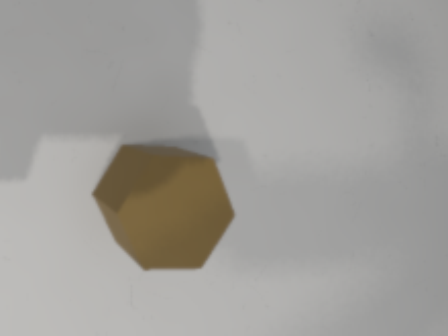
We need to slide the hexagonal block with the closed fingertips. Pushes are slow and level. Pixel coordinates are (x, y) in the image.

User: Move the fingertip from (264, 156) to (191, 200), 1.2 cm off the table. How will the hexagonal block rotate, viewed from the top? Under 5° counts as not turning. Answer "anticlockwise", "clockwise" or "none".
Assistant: clockwise
